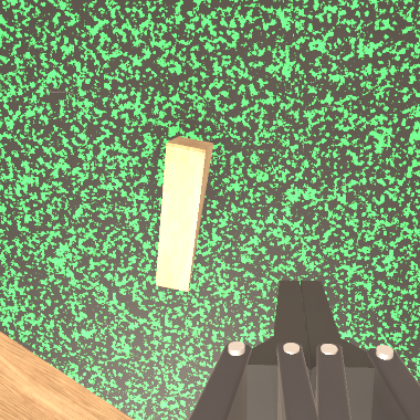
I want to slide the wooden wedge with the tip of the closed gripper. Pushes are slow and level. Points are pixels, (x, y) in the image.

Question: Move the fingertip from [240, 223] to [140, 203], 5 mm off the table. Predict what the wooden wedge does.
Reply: It slides, and turns clockwise by about 50° (seen from above).
